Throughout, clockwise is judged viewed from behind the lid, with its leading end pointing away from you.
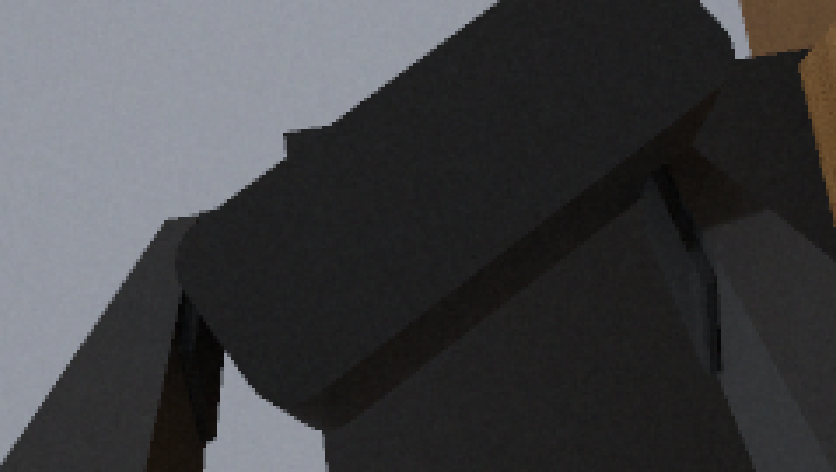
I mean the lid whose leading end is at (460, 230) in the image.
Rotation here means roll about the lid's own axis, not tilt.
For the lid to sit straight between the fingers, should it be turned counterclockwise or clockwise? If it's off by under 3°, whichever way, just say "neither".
clockwise
